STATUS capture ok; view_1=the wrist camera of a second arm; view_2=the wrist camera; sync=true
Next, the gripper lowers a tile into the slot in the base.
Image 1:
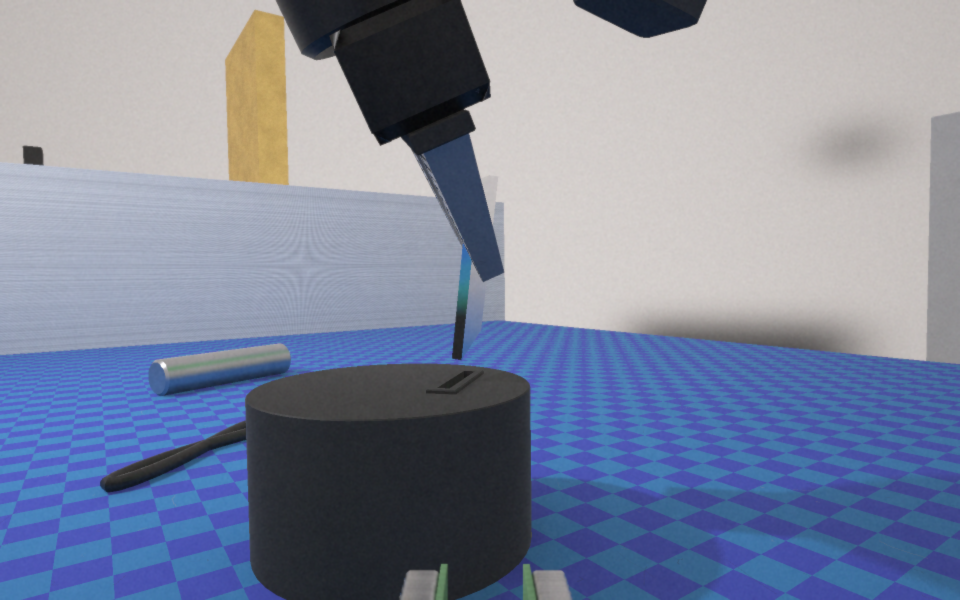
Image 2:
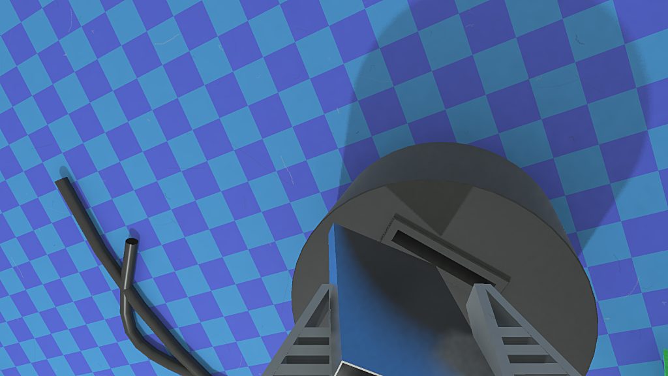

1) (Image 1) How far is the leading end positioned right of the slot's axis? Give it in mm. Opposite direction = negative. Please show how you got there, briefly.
Leading end at (467,343), slot at (457,378)
Gap along the axis ≈ 11.1 mm
Pushed straight in, it lands at (467,370)
Its miss has a component of 10.5 px right
Scale that way ≈ 2.53 px/mm
Offset = 10.5 / 2.53 = 4.2 mm
=> 4.2

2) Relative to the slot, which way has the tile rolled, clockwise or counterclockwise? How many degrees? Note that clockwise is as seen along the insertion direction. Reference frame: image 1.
counterclockwise, 2°

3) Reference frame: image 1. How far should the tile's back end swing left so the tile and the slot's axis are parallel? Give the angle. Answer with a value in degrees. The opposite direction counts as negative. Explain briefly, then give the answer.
Leading end at (467,343)
50 mm back along its center line: (479,224)
If it were straight, that would be at (465,221)
The difference has a component of 13.5 px right
At about 2.52 px/mm, that's 13.5 / 2.52 = 5.4 mm
Its back end leans asin(5.4 / 50) = 6° that way, so its leading end points left
=> 6

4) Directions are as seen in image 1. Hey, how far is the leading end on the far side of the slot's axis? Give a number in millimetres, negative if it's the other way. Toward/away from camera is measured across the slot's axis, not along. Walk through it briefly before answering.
Image 1: leading end at (467,343), slot at (457,378)
Image 2: leading end at (382,249), slot at (442,262)
Let g be the gap along the axis, d the offset away from image 1's camera, and s the offset to the right in image 1
s ≈ 4.2 mm
In image 1 it looks 14.3 mm out along the axis: 0.98 g + 0.18 d = 14.3
In image 2 it looks -18.2 mm across the axis (right is positive): -0.99 d + 0.14 s = -18.2
Solving: g = 11.1 mm, d = 19.0 mm
=> 19.0

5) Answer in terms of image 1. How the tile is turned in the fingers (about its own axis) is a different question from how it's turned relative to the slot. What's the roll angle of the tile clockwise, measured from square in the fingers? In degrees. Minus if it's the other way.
23

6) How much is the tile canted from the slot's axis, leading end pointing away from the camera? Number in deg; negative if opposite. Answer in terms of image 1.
16

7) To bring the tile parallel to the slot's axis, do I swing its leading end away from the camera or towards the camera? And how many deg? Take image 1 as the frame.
towards, 16°
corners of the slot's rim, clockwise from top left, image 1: (436,387), (463,370), (474,371), (449,388)
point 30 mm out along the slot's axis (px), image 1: (456,299)
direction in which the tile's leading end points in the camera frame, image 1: [-0.10, 0.94, 0.31]
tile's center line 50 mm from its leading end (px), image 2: (413,345)
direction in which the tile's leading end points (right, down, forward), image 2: [-0.02, -0.25, 0.97]
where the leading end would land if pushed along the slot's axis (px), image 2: (388,235)
